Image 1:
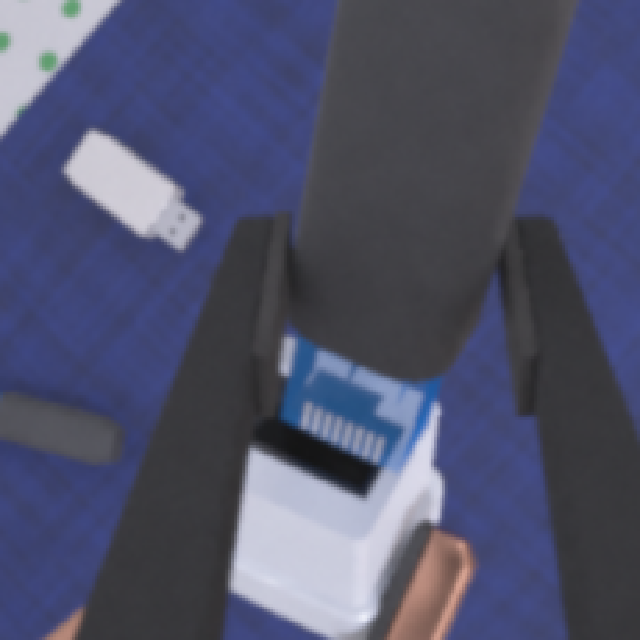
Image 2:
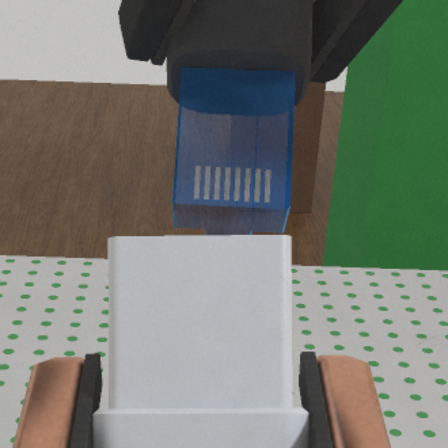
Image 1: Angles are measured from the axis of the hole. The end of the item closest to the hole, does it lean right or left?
It leans left.
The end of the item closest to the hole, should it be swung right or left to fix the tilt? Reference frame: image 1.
It should be swung right.
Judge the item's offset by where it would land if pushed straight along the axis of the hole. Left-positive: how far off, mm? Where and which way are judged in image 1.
-3 mm
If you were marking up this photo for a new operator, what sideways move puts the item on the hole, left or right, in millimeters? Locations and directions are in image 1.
Left, 3 mm
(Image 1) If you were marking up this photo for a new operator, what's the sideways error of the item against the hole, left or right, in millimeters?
Right, 3 mm
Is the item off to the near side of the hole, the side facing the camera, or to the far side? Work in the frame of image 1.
near
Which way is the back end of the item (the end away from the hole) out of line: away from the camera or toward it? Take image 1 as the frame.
Away from the camera
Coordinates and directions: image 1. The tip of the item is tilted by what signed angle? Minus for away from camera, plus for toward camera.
+8.2°
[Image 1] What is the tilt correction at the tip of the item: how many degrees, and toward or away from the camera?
8.2° away from the camera
